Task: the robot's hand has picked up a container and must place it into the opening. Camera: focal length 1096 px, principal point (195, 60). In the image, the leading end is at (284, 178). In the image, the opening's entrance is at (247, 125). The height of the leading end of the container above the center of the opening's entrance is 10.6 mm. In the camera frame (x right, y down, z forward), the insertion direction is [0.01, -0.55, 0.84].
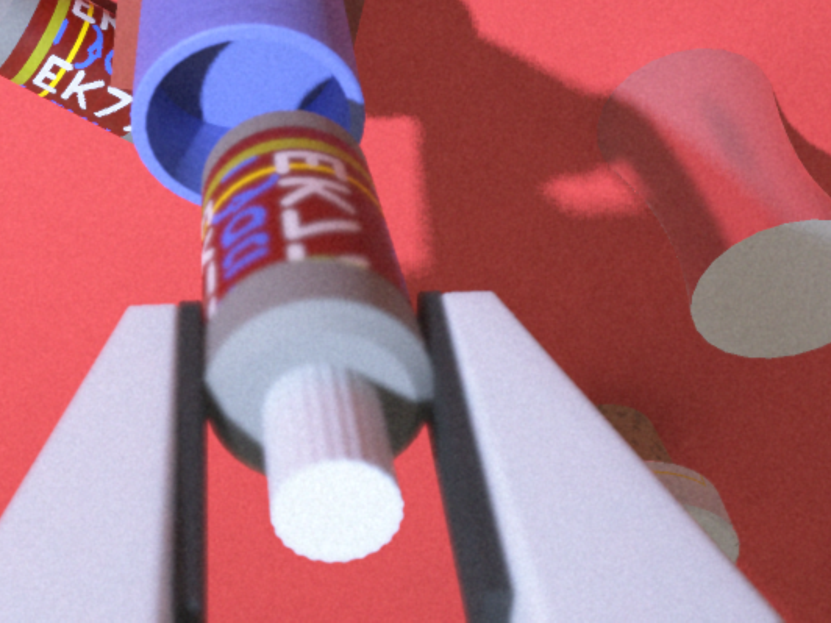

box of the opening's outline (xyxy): [145, 39, 350, 204]
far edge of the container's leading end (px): (288, 236)
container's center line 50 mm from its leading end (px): (329, 463)
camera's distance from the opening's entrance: 14.8 cm
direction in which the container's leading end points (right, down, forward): [0.00, -0.38, 0.92]
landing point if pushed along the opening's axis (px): (280, 128)
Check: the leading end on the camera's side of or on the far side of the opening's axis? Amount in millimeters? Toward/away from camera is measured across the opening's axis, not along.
far side, 0.8 mm
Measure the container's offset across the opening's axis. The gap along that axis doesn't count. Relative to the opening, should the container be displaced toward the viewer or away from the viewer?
Toward the viewer
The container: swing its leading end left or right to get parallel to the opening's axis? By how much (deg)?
right, 1 degree
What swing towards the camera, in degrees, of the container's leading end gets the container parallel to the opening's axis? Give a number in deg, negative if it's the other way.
11
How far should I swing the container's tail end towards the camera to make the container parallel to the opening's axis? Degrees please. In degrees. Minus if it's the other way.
-11
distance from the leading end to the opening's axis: 4.4 mm
